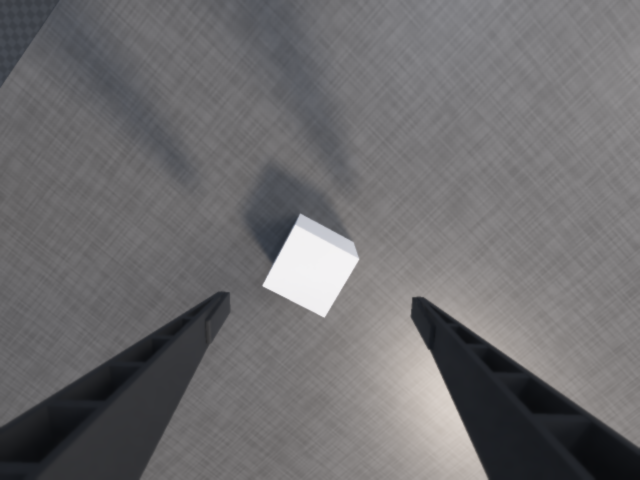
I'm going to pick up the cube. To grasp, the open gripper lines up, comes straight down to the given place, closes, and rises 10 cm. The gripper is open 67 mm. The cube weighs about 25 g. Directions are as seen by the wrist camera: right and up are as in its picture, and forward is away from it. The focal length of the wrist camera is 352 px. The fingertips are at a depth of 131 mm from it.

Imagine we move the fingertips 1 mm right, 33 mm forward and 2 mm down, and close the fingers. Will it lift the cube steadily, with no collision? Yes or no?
No

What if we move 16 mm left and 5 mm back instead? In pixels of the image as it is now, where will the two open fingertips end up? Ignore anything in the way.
(180, 304) and (368, 309)

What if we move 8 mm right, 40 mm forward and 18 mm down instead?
(267, 325) and (406, 329)

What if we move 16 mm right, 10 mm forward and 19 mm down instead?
(276, 346) and (444, 350)

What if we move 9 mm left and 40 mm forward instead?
(232, 287) and (370, 291)
